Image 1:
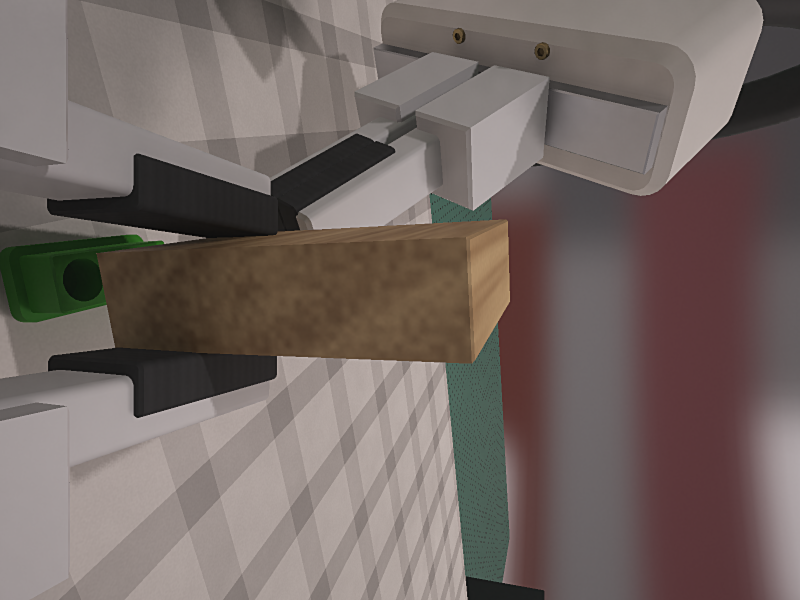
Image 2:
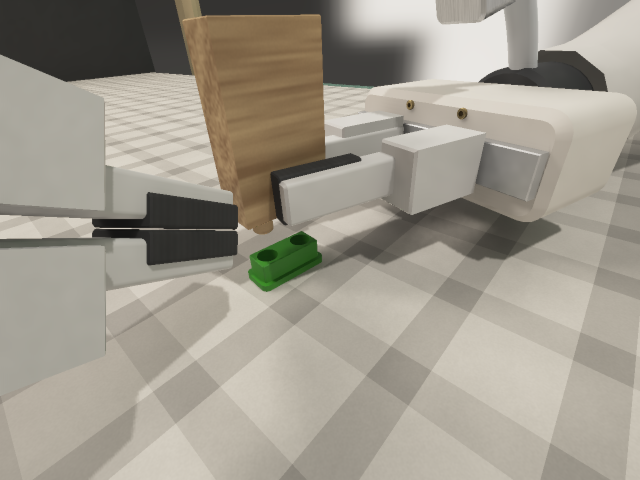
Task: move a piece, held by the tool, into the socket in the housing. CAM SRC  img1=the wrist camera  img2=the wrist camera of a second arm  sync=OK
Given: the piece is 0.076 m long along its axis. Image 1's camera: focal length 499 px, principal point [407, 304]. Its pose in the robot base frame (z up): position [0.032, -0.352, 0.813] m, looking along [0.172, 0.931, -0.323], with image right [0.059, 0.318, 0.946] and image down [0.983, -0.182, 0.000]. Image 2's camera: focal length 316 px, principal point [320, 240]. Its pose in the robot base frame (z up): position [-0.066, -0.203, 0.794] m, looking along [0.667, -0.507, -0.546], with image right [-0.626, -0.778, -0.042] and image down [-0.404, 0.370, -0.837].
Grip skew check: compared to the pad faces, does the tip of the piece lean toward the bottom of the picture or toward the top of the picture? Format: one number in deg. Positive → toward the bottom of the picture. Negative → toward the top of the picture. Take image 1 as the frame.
1

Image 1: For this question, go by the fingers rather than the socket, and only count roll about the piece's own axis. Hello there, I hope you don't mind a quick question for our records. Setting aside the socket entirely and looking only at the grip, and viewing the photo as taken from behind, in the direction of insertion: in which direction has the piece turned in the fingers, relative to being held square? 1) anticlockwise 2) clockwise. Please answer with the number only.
1

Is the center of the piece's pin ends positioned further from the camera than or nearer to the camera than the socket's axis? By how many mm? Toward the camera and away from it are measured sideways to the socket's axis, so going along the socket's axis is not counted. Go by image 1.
1.0 mm nearer

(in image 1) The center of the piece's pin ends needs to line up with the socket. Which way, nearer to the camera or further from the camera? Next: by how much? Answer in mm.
1.0 mm further
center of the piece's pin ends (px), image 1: [156, 283]
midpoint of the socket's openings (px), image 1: [119, 273]
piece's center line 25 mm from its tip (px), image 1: [249, 281]
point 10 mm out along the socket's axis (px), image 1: [152, 272]
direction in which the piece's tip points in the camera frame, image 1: [-0.95, 0.00, 0.32]
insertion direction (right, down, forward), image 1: [-0.95, 0.00, 0.32]
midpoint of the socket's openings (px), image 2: [284, 247]
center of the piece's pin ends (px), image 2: [280, 222]
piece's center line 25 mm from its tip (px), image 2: [274, 169]
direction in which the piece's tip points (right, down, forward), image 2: [0.04, 0.84, 0.55]
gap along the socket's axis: 11.8 mm
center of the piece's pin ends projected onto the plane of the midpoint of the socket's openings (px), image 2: [283, 244]
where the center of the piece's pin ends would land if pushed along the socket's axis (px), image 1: [116, 283]
